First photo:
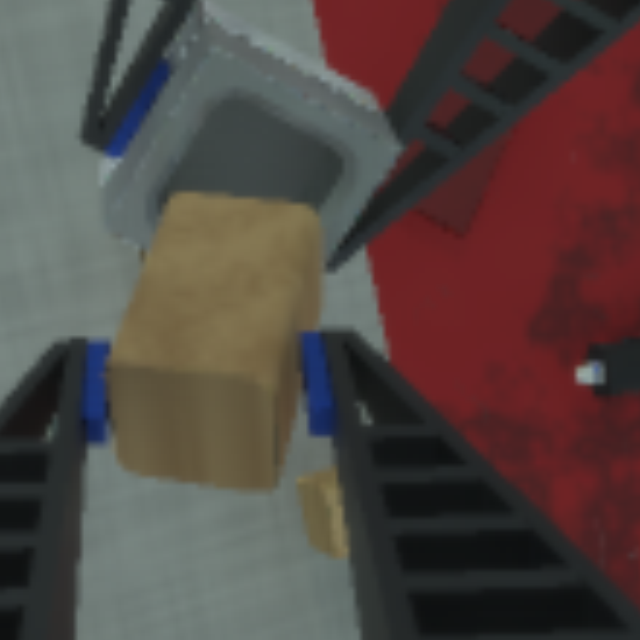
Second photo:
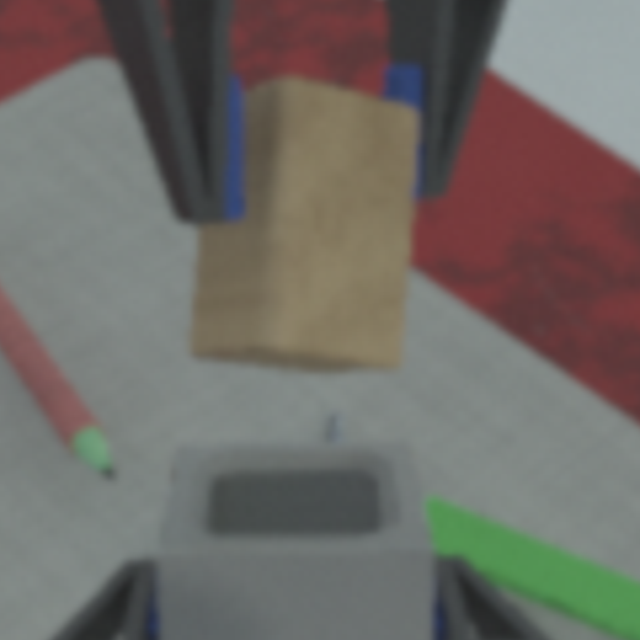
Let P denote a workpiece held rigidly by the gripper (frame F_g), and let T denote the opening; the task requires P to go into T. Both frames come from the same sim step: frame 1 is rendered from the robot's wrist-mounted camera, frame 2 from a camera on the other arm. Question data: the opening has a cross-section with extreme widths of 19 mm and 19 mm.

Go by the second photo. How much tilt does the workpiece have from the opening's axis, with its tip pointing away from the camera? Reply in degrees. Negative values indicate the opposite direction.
-24
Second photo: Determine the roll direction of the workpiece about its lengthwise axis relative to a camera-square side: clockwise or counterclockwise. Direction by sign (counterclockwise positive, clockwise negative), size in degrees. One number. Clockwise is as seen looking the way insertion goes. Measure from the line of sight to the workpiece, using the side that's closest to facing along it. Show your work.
Across its tip, its midline runs from [224, 354] to [358, 371]
Square to the camera, that would run from [213, 357] to [374, 368]
So it's rolled about 33° counterclockwise
So: 33
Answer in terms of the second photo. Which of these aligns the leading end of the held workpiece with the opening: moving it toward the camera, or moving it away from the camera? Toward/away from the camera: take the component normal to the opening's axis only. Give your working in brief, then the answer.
The second photo: tip at [293, 363], opening at [293, 490]
The first photo: tip at [246, 254], opening at [251, 190]
Let g be the gap along the axis, d the offset away from the second photo's camera, and s the offset to the right in the second photo
s ≈ 0.2 mm
In the second photo it looks 13.6 mm out along the axis: 0.91 g + 0.41 d = 13.6
In the first photo it looks -2.4 mm across the axis (right is positive): -0.7 d - 0.71 s = -2.4
Solving: g = 13.5 mm, d = 3.2 mm
So: Toward
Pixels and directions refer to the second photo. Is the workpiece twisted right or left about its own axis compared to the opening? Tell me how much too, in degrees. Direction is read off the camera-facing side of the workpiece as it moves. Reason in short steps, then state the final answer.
Across its tip, its midline runs from [224, 354] to [358, 371]
Matched to the opening, that would run from [213, 357] to [373, 369]
So it's rolled about 33° right
So: 33 degrees right
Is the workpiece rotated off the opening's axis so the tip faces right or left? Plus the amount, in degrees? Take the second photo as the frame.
5 degrees left
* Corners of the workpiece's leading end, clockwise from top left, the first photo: [169, 190], [318, 205], [320, 316], [180, 299]
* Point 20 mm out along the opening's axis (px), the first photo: [267, 255]
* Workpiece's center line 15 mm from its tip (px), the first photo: [218, 344]
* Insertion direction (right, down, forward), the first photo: [-0.04, -0.36, 0.93]
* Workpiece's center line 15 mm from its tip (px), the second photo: [303, 224]
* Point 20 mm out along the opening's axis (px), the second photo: [291, 314]
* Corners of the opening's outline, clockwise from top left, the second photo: [211, 457], [375, 454], [387, 527], [201, 530]
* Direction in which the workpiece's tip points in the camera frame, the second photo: [-0.07, 1.00, -0.04]
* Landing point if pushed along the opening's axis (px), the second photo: [295, 478]
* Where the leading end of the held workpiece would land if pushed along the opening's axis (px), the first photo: [236, 210]
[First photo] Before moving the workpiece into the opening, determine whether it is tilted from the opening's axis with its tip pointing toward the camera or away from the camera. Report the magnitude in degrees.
15 degrees toward
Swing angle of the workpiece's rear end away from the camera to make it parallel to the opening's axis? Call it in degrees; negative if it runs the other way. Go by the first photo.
-15
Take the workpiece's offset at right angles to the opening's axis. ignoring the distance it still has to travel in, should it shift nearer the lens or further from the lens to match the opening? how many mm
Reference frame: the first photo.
nearer the lens, 2.2 mm
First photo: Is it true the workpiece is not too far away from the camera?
No
